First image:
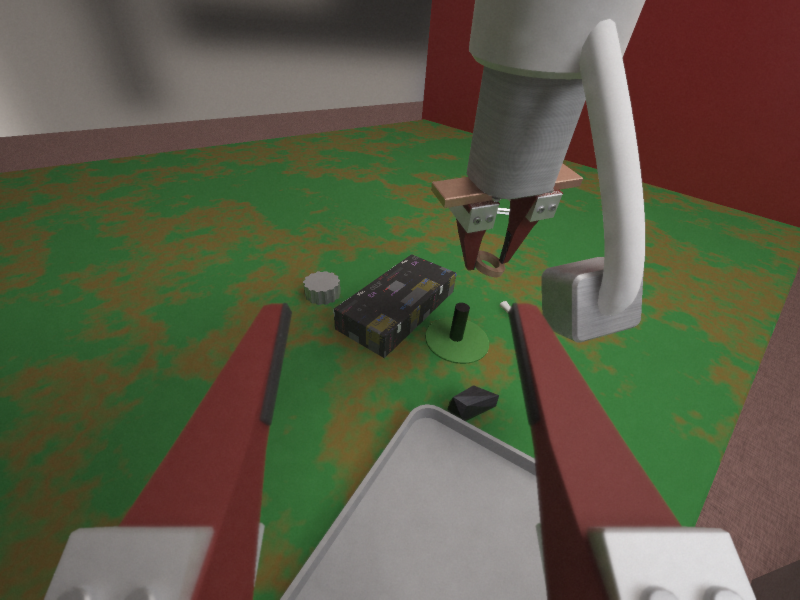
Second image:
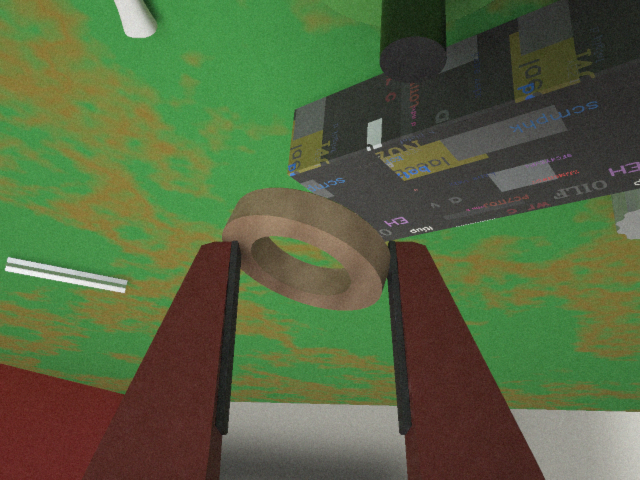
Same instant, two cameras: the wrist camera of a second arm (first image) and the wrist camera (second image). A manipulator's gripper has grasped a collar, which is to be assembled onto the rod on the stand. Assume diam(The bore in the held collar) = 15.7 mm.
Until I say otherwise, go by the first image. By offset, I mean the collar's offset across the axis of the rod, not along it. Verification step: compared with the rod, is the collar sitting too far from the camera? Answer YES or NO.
YES
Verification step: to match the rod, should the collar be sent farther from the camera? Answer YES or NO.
NO
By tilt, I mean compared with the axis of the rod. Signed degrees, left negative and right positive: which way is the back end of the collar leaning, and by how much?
+16.1°
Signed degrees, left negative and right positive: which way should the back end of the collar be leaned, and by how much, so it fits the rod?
-16.1°
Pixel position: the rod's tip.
(462,307)
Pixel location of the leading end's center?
(486,266)
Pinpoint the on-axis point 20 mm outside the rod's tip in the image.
(467,286)
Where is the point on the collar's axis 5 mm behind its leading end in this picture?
(489,261)
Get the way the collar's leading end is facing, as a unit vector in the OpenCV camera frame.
[-0.33, 0.72, 0.61]
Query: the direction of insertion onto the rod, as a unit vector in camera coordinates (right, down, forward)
[-0.06, 0.78, 0.62]
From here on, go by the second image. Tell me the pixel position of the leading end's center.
(311,239)
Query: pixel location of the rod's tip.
(412,61)
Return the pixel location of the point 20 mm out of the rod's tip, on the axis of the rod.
(411,160)
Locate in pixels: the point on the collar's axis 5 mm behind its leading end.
(300,267)
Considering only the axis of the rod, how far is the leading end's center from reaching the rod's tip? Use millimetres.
33 mm
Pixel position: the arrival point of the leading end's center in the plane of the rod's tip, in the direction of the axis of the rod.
(327,68)
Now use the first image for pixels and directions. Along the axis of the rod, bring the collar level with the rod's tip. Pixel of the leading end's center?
(477,301)
